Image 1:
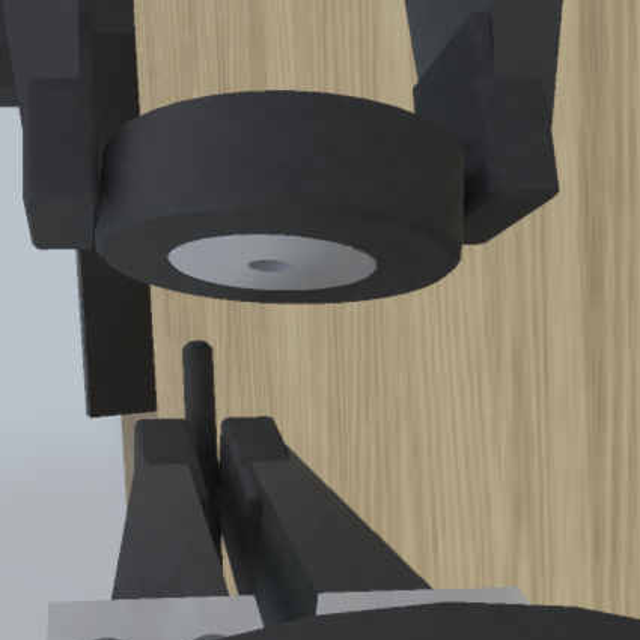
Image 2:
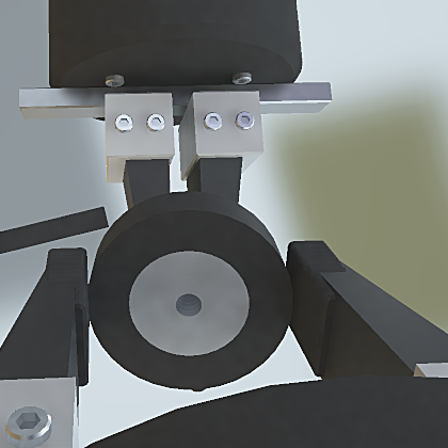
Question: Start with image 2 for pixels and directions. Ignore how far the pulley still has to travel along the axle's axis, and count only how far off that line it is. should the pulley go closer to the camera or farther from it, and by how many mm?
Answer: farther from the camera, 30 mm
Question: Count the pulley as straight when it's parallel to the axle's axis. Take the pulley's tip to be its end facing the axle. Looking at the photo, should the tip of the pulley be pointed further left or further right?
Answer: It should be pointed further left.
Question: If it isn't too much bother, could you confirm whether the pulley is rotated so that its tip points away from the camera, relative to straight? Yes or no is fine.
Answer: Yes
